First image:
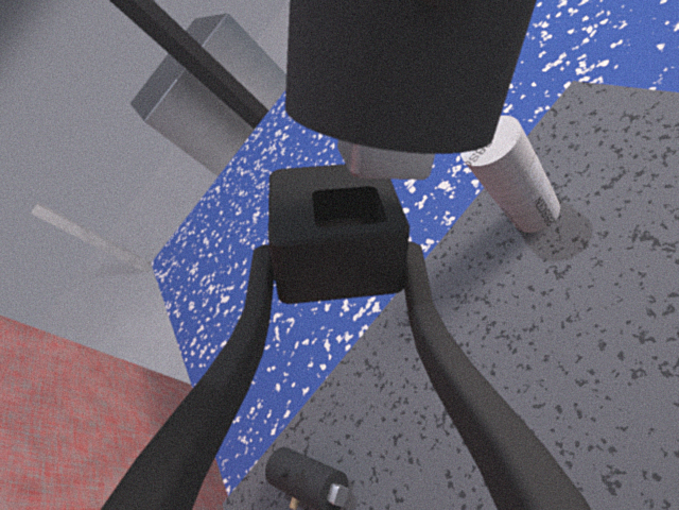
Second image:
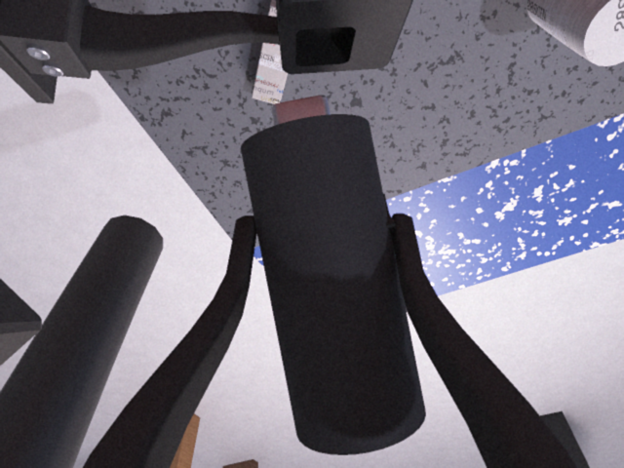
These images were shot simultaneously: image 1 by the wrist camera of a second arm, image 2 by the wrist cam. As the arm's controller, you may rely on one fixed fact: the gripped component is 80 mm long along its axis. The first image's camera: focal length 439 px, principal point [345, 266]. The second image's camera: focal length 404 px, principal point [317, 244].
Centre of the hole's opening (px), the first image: [347, 205]
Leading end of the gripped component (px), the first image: [381, 163]
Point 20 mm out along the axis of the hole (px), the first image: [346, 108]
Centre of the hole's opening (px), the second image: [324, 47]
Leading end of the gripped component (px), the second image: [299, 108]
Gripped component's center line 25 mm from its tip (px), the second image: [318, 205]
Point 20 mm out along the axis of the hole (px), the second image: [333, 123]
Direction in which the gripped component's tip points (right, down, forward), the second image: [-0.19, -0.98, 0.00]
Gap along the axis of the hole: 12.8 mm
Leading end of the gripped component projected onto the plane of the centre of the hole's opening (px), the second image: [294, 62]
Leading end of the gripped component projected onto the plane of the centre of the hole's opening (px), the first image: [379, 224]
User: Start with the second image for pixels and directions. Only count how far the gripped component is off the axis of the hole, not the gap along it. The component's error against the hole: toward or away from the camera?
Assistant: Away
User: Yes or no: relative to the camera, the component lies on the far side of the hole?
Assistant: Yes
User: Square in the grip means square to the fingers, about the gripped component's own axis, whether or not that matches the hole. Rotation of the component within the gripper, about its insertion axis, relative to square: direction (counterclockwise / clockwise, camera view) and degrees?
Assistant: clockwise, 2°
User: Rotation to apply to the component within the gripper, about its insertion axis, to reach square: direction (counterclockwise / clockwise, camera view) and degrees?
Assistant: counterclockwise, 2°
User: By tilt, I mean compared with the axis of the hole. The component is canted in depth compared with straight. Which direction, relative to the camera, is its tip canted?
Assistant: Toward the camera
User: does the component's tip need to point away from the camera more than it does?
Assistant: yes
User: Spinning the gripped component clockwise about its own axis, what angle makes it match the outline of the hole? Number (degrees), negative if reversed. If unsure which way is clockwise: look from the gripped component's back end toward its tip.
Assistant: 4
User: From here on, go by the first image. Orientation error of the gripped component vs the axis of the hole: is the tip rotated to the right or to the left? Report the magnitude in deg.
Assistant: 8 degrees left
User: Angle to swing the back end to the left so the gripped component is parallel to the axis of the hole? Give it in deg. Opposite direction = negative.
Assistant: 8
